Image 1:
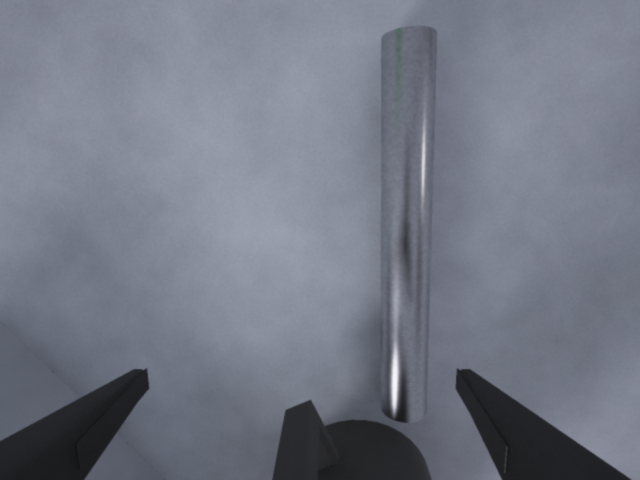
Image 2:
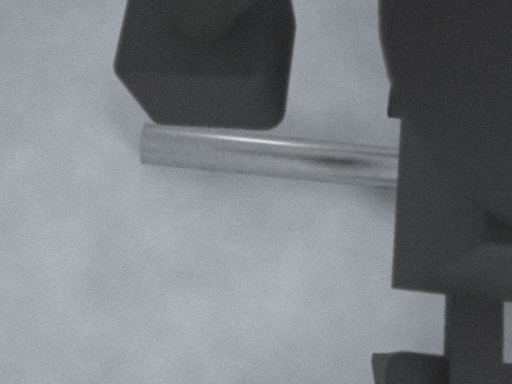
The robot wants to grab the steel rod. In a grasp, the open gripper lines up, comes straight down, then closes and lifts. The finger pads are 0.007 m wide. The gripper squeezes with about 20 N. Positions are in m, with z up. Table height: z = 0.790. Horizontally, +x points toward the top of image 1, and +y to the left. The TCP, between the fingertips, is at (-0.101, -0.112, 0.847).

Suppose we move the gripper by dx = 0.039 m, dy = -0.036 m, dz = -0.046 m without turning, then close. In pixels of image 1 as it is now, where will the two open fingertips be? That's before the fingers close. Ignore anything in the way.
(282, 230) and (514, 227)

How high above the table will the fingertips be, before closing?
0.010 m

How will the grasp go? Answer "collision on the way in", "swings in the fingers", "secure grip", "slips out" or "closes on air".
secure grip
